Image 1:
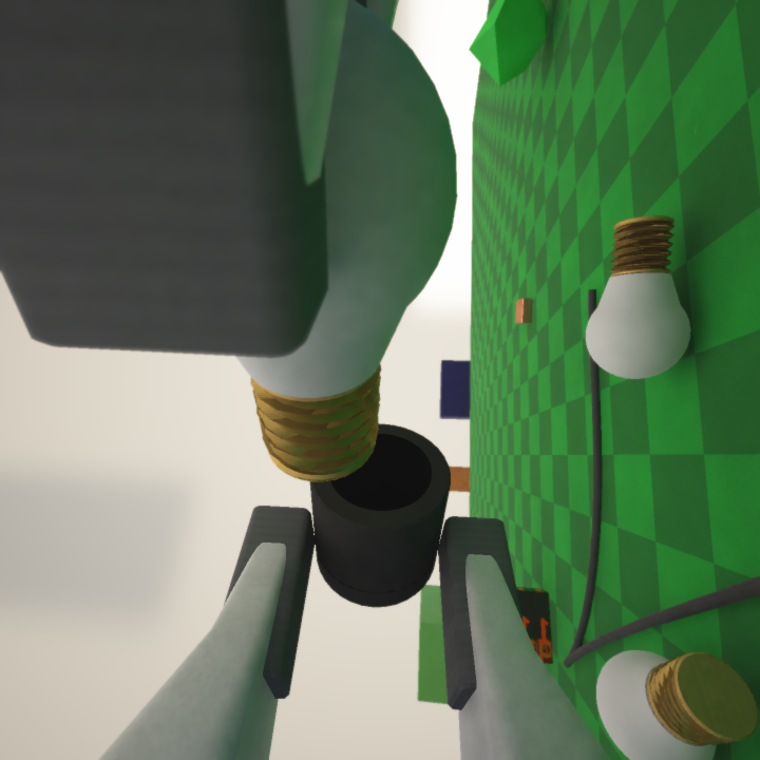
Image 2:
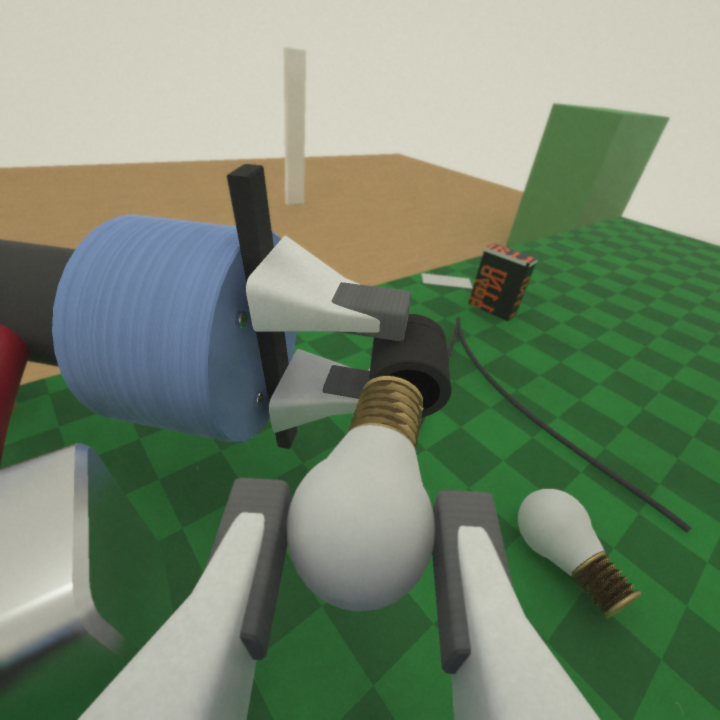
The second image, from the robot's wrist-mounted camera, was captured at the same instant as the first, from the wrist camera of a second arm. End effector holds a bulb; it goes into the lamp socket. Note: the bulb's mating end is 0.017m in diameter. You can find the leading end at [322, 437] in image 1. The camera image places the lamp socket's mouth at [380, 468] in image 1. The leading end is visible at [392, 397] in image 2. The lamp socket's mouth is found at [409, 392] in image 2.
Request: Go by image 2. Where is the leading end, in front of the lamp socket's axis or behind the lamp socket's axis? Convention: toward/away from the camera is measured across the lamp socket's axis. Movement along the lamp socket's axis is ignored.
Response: In front
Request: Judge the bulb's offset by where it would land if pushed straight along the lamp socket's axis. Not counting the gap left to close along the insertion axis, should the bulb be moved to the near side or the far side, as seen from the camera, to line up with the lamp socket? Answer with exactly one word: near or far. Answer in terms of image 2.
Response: far
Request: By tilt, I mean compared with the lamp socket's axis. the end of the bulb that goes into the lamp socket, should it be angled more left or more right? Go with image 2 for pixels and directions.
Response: left
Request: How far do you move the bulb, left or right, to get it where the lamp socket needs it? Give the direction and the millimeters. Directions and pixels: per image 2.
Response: 4.7 mm right
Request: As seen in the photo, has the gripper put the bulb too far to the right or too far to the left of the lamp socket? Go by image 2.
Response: It has put it too far to the left.
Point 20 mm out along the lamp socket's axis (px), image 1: [385, 374]
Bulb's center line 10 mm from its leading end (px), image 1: [318, 390]
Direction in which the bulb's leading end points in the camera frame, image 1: [-0.04, 0.73, 0.68]
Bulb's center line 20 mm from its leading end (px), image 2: [376, 460]
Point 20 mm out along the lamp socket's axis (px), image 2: [408, 446]
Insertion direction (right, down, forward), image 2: [0.10, -0.65, 0.75]
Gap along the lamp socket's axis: 0.0116 m
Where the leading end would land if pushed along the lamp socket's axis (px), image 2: [393, 368]
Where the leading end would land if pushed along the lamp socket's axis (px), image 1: [325, 488]
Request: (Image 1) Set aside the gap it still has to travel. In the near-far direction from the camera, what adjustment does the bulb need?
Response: Move it farther from the camera.
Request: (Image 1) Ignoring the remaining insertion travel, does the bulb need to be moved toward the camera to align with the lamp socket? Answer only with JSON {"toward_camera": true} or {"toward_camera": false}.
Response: {"toward_camera": false}
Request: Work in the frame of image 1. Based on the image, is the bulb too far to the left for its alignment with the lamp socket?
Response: Yes
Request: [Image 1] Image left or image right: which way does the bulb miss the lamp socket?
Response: Image left
